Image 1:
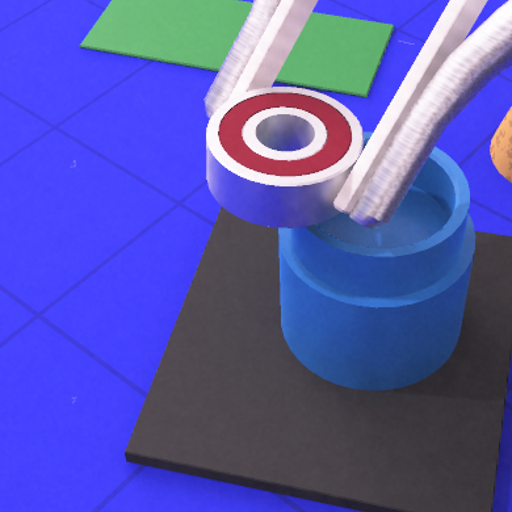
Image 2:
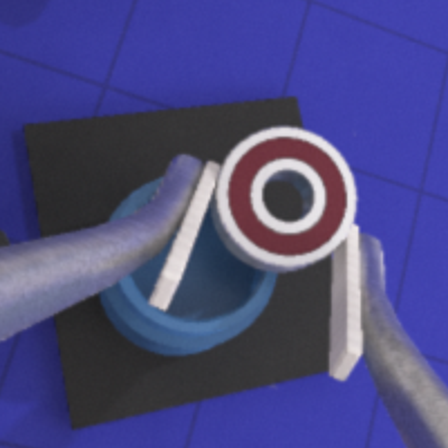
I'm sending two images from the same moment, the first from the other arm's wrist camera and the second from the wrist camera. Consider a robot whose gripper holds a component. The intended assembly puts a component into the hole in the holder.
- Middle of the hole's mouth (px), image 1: (379, 190)
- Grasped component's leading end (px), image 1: (282, 175)
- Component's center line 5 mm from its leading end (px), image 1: (284, 150)
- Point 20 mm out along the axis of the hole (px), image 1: (386, 91)
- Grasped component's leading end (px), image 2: (278, 204)
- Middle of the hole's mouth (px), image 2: (197, 250)
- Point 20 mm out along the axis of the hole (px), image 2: (214, 225)
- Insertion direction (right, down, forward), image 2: [-0.30, 0.21, 0.93]
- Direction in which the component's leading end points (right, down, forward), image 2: [-0.27, 0.15, 0.95]
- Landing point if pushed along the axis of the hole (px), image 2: (272, 211)
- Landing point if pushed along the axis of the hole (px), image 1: (283, 197)

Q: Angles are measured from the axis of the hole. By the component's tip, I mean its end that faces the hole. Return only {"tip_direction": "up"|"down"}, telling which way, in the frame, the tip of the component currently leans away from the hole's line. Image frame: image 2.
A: {"tip_direction": "up"}

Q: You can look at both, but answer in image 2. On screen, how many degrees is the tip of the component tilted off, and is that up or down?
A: 3.6°, up

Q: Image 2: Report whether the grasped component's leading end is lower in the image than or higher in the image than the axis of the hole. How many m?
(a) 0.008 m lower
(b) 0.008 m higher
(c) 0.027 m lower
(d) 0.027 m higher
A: b

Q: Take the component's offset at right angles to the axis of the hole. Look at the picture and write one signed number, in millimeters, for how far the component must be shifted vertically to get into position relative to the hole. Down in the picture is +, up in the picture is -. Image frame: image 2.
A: +8 mm

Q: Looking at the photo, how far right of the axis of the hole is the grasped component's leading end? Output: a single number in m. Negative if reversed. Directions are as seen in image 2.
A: 0.013

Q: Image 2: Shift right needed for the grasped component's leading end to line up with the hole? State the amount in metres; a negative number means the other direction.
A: -0.013

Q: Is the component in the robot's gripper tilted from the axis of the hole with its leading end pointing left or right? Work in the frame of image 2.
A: Right

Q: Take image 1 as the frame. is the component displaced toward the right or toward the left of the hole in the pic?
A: toward the left

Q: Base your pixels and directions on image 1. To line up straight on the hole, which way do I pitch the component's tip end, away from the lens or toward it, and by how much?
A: Away from the lens, 2.6°
